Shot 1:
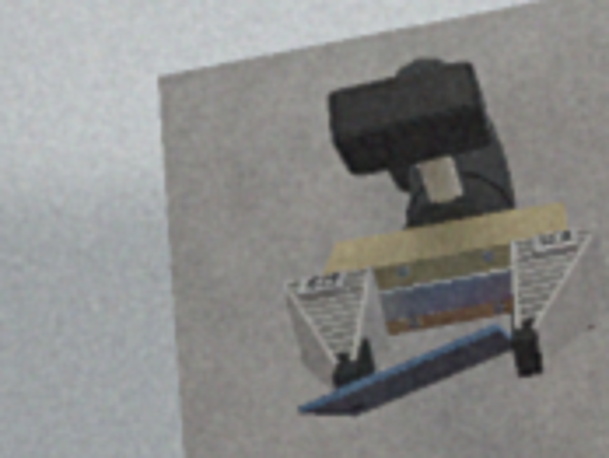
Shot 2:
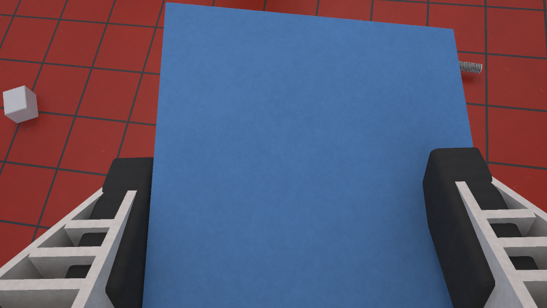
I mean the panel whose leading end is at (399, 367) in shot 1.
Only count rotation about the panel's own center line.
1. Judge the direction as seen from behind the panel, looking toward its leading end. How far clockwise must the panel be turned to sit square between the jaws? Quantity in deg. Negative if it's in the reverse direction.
-12
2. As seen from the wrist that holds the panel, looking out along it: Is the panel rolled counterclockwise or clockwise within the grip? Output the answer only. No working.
clockwise
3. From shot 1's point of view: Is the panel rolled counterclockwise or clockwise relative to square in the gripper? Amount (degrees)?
counterclockwise, 12°
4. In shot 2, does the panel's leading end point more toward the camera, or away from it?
away
